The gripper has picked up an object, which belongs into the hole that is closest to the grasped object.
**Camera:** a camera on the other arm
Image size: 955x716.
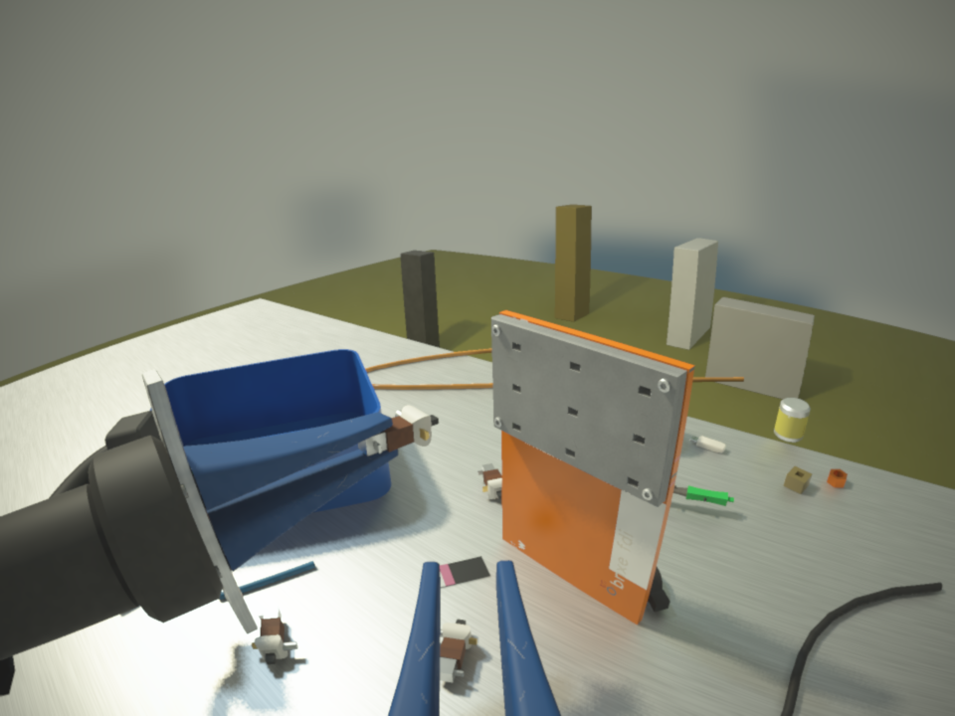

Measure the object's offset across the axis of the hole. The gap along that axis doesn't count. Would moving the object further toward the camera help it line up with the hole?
Yes

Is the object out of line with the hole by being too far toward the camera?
No

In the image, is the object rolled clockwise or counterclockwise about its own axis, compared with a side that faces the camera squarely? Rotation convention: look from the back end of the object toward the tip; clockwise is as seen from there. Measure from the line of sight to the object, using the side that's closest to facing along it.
Clockwise

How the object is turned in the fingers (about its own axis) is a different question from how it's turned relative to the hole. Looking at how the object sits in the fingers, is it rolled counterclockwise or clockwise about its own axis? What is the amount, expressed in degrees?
Can't tell exactly from this view: somewhere between 33° clockwise and 3° counterclockwise. A closer look or another angle would help.

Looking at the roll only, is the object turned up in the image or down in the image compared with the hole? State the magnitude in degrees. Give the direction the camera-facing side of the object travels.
Hard to tell from this view: probably between 28° up and 8° down. I'd look again from closer, or from another side.

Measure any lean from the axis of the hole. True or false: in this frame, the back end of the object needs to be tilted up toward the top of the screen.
False

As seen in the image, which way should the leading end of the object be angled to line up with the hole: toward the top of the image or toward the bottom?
top

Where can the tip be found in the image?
[436, 418]

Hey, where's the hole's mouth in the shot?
[516, 388]

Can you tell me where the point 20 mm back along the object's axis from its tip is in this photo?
[398, 431]

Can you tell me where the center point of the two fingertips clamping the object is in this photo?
[389, 432]

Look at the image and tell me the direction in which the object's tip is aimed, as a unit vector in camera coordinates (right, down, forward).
[0.77, -0.21, 0.60]

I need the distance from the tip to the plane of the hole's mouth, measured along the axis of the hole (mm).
50

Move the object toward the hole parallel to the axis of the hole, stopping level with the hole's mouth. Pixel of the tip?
[513, 385]

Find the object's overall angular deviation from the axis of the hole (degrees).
4
